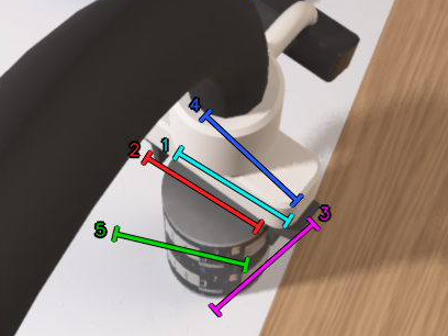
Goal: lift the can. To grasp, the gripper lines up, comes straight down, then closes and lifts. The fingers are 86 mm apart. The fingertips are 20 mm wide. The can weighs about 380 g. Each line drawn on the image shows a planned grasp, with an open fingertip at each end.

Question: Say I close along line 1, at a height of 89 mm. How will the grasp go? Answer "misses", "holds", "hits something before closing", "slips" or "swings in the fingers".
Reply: holds
